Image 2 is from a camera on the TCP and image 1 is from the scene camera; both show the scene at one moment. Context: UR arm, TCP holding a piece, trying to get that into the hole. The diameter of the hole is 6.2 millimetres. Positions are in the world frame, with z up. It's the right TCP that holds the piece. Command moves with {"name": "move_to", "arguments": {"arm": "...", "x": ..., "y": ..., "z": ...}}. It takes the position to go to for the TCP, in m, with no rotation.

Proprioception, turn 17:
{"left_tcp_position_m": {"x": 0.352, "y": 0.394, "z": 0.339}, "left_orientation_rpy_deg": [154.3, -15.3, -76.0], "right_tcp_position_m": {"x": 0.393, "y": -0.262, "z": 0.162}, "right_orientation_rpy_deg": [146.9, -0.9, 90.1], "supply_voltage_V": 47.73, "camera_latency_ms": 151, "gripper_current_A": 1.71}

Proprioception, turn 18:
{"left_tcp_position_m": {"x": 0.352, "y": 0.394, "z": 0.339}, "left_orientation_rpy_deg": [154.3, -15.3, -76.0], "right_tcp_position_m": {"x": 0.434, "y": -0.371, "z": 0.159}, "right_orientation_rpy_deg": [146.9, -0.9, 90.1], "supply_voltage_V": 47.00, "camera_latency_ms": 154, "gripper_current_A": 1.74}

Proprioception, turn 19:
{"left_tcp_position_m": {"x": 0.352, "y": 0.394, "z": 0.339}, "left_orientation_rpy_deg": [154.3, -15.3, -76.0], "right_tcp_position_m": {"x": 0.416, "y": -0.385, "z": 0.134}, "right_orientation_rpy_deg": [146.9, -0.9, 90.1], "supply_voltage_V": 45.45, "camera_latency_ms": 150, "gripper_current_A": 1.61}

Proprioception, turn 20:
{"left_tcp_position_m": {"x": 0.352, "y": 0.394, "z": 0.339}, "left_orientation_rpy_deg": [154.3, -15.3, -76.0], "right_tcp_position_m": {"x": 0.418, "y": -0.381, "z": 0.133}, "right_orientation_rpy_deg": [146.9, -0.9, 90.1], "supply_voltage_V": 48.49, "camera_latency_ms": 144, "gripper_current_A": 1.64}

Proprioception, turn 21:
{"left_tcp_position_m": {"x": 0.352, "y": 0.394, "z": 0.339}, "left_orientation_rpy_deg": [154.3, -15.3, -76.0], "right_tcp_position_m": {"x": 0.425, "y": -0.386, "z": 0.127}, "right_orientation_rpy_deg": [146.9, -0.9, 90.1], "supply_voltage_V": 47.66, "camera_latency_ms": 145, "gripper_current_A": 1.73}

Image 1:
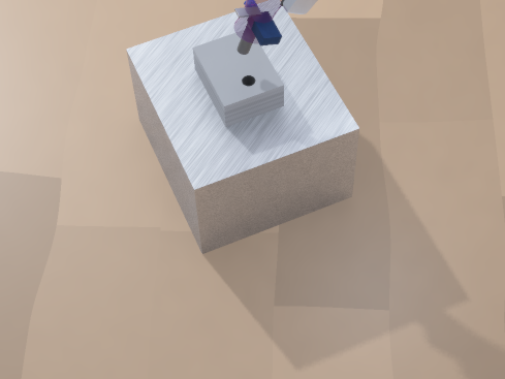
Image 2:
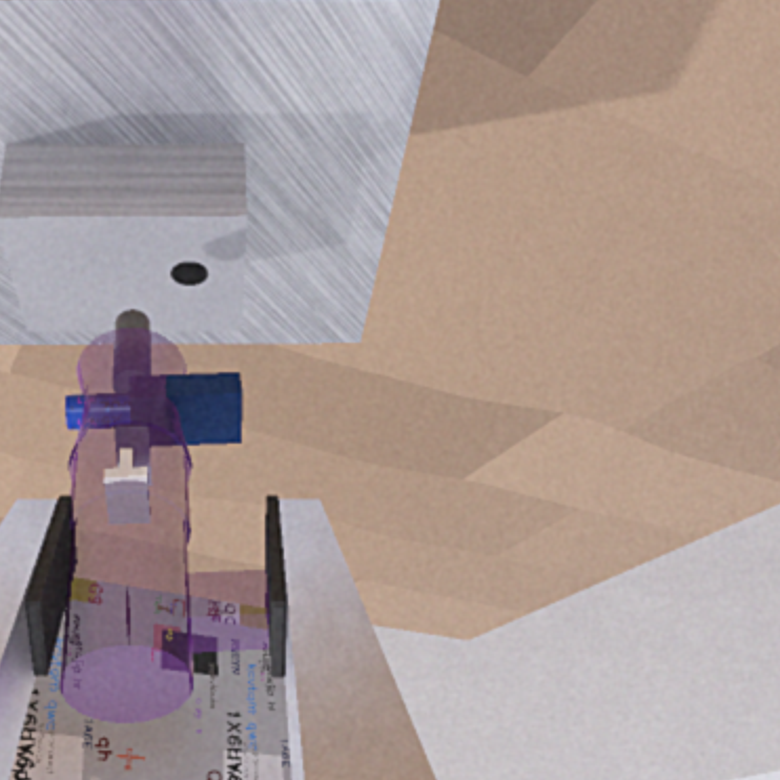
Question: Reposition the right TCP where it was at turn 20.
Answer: {"name": "move_to", "arguments": {"arm": "right", "x": 0.418, "y": -0.381, "z": 0.133}}

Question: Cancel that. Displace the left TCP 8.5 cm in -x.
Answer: {"name": "move_to", "arguments": {"arm": "left", "x": 0.267, "y": 0.394, "z": 0.339}}
